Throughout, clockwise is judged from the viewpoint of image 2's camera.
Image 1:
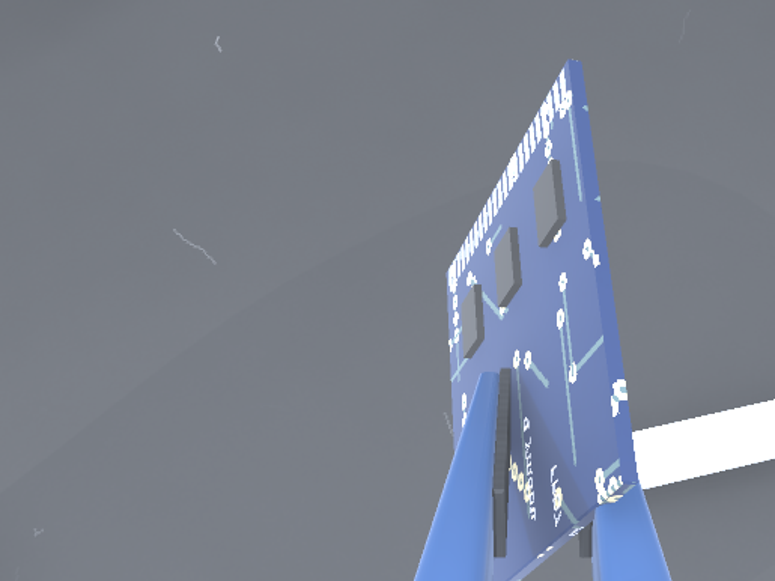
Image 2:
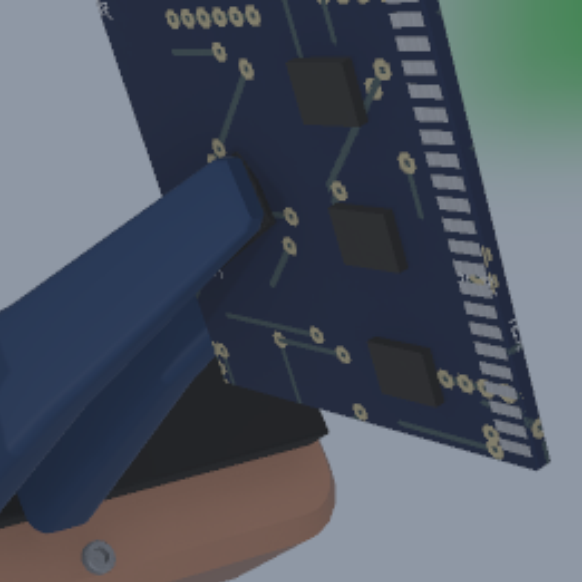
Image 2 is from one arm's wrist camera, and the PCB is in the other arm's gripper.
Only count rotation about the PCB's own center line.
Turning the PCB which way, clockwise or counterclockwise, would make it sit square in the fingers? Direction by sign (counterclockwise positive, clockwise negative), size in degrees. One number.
-20
